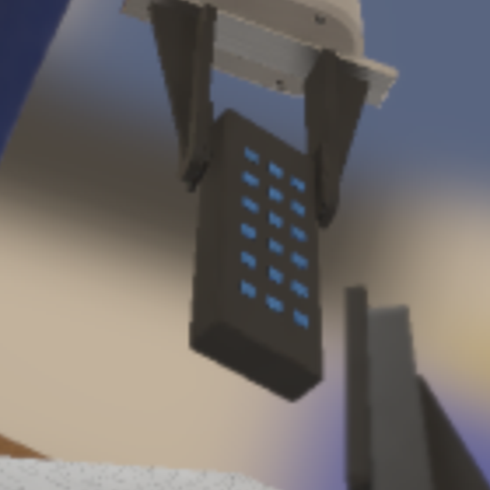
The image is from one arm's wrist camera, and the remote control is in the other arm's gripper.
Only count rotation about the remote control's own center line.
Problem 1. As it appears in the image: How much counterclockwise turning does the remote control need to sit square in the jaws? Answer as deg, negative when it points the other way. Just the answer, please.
+14
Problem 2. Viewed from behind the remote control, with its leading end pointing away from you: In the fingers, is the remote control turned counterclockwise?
Yes
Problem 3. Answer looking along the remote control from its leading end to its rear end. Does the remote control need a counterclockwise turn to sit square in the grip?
Yes
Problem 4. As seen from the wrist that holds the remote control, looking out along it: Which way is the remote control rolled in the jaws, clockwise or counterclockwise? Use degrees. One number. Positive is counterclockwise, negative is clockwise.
+14
